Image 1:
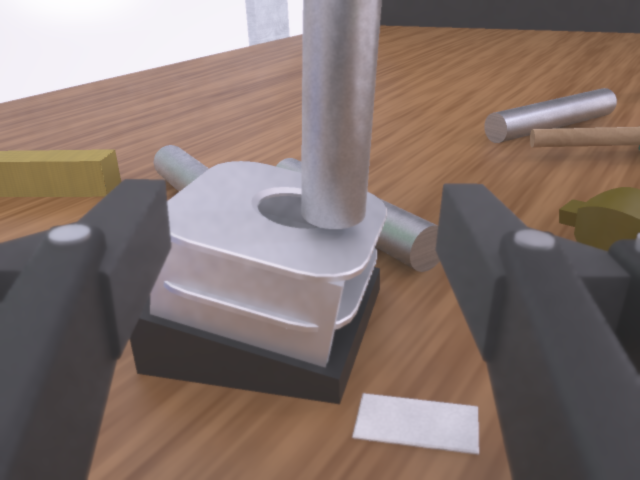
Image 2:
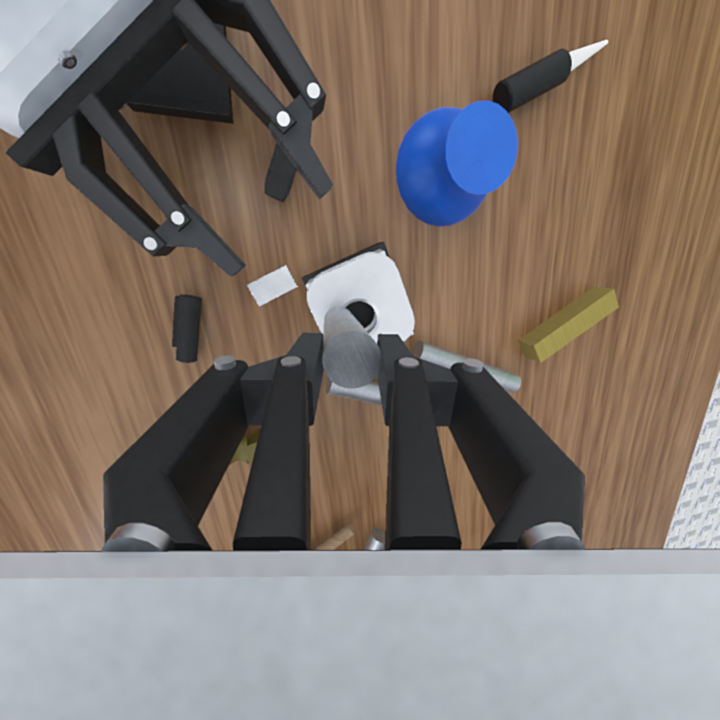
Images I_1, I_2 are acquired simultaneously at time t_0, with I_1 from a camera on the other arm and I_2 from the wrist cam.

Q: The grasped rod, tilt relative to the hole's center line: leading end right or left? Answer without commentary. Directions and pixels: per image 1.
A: right
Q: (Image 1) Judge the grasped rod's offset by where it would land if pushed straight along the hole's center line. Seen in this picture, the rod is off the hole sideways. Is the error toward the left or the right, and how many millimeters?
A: Toward the right, 10 mm
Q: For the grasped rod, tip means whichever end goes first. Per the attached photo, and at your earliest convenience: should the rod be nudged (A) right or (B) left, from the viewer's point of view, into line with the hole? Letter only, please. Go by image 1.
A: B
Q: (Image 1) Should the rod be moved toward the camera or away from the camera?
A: away from the camera
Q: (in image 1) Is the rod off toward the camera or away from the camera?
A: toward the camera
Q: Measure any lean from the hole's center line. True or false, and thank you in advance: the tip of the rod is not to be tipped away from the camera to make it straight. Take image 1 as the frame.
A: True
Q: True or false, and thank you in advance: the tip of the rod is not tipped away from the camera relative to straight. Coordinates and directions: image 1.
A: False
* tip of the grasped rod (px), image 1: [333, 212]
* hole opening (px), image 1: [296, 206]
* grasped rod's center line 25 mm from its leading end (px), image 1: [337, 121]
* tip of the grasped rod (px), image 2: [338, 321]
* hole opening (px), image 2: [359, 319]
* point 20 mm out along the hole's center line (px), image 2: [360, 329]
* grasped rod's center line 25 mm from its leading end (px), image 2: [340, 327]
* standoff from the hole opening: 4 mm
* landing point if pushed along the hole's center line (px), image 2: [338, 319]
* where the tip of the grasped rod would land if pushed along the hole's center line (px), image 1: [331, 223]
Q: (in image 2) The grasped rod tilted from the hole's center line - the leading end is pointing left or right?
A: left
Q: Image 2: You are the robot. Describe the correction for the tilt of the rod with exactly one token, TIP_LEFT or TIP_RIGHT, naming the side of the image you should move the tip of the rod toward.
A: TIP_RIGHT
